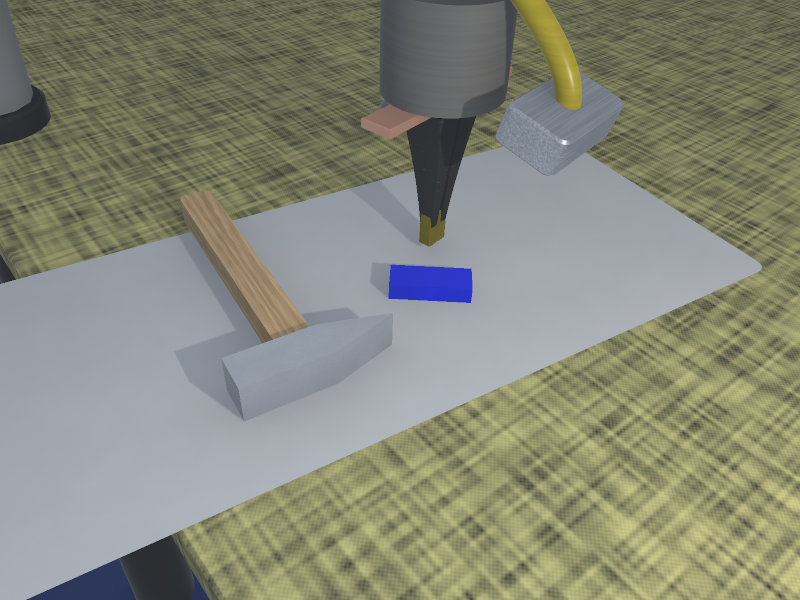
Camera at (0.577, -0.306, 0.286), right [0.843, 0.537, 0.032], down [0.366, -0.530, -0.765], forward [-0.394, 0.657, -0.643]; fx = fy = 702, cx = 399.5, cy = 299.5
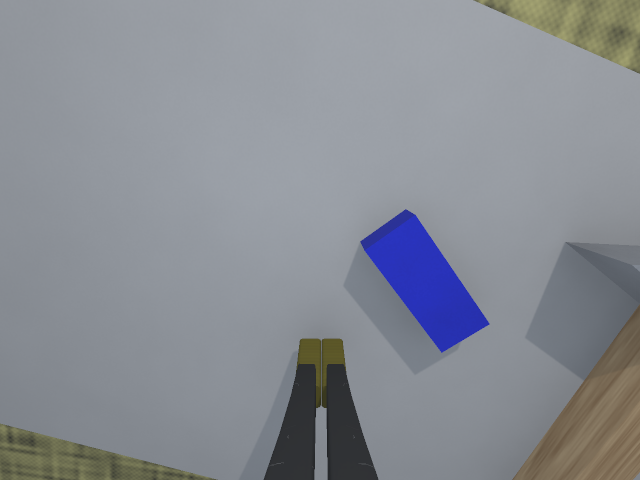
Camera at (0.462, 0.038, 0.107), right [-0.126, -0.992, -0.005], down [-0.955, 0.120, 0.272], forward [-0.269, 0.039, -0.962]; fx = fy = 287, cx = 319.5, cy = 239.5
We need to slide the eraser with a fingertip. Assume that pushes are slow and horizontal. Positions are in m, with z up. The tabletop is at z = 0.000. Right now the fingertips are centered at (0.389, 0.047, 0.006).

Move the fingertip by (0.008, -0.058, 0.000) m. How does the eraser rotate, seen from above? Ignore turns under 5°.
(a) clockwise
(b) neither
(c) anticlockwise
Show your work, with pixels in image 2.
The push goes from (321, 348) to (465, 315).
In image 2, it goes mostly right.
The center of mass is at (424, 282).
The push's line passes below the center of mass.
Pushing right, below the center of mass, turns it counterclockwise.
Answer: c
